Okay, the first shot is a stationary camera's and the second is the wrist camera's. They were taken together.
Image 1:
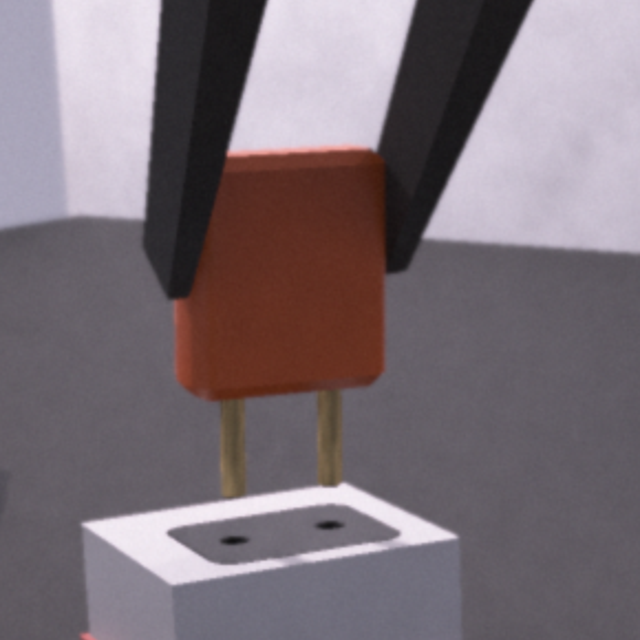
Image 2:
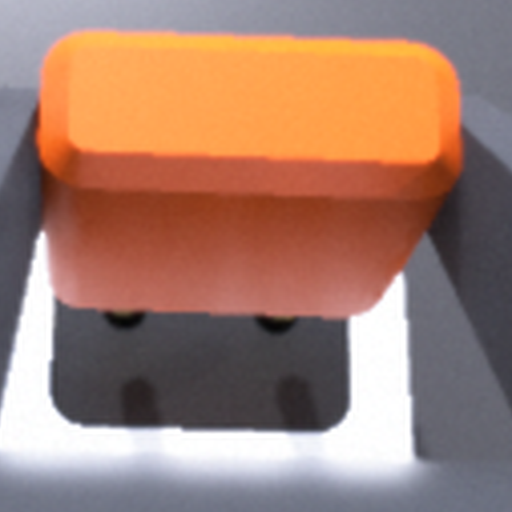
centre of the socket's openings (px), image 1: (282, 532)
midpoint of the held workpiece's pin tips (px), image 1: (282, 491)
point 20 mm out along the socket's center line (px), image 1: (277, 426)
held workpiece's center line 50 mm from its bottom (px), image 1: (279, 215)
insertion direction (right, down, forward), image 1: [0.06, 0.97, 0.24]
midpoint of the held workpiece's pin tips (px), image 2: (202, 301)
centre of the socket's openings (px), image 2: (200, 311)
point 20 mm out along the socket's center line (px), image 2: (206, 263)
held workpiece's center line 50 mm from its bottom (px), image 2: (241, 150)
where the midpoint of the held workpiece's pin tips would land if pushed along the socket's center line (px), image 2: (200, 319)
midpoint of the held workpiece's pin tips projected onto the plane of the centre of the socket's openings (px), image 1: (284, 534)
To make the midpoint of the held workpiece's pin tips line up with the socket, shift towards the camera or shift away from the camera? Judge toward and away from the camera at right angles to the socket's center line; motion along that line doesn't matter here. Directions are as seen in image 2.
away
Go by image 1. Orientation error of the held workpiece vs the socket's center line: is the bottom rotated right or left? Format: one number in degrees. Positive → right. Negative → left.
-2
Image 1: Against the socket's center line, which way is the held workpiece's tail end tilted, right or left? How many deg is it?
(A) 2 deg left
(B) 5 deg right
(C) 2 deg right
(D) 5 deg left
C
